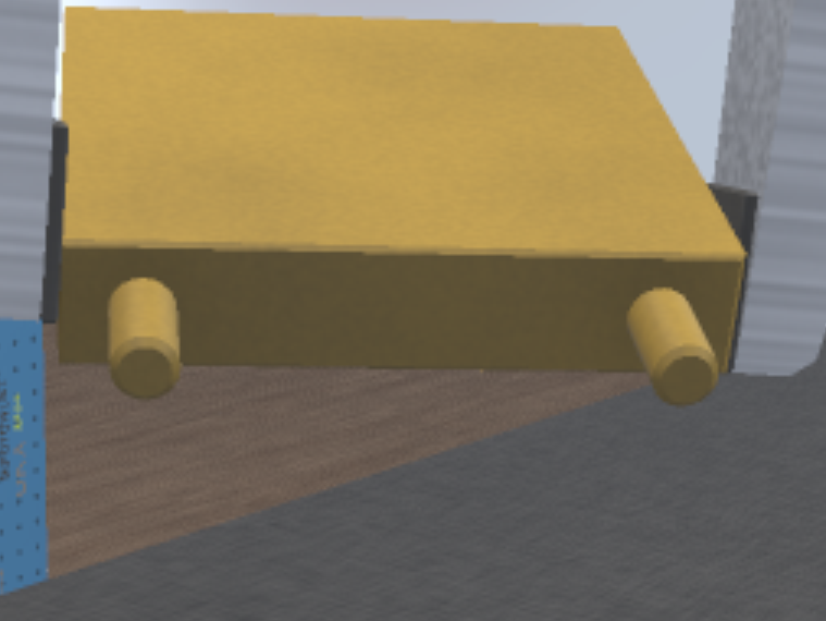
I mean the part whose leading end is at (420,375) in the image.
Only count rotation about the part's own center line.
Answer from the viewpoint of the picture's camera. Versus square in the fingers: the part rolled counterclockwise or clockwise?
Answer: Counterclockwise
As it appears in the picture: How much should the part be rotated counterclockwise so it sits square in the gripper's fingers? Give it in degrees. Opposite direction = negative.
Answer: -7
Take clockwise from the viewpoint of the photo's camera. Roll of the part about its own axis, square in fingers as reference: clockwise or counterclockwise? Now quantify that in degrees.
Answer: 7 degrees counterclockwise
